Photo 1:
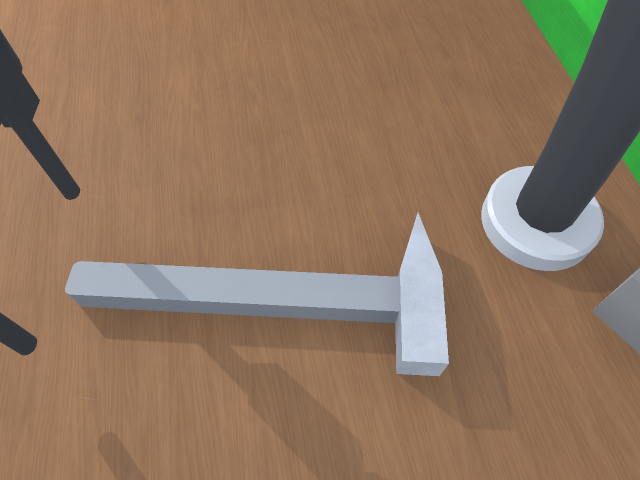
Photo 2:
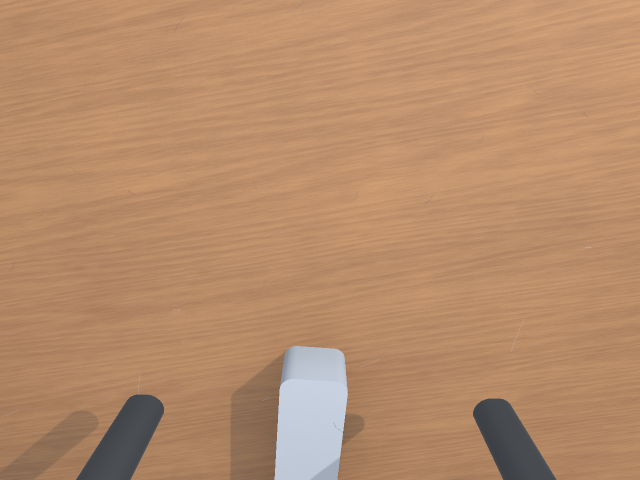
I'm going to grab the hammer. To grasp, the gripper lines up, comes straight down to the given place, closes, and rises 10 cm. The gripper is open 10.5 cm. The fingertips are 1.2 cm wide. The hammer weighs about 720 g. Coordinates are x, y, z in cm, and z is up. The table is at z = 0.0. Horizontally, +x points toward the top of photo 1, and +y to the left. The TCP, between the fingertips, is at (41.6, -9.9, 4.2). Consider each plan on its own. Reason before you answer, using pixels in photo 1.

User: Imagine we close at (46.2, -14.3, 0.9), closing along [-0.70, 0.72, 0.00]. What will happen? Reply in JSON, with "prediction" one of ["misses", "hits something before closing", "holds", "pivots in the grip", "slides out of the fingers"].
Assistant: Open fingertips: (83, 272) and (195, 193)
Their height above the table: 0.9 cm
Way in: a finger hits the hammer at (76, 267).
Answer: {"prediction": "hits something before closing"}

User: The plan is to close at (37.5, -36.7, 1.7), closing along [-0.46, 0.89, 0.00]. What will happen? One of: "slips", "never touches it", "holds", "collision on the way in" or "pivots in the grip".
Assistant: Open fingertips: (373, 364) and (500, 298)
Their height above the table: 1.7 cm
Way in: clear.
The fingers overlap it by 1.3 cm from their tips.
Width at the pads: 3.2 cm
Once gripped, the pads press on it about 20° from head-on.
Weight: about 720 g
Center of mass: (396, 302), 3.2 cm horizontally from the middle of where it's gripped
That's more twist than the pads can resist.
Answer: pivots in the grip
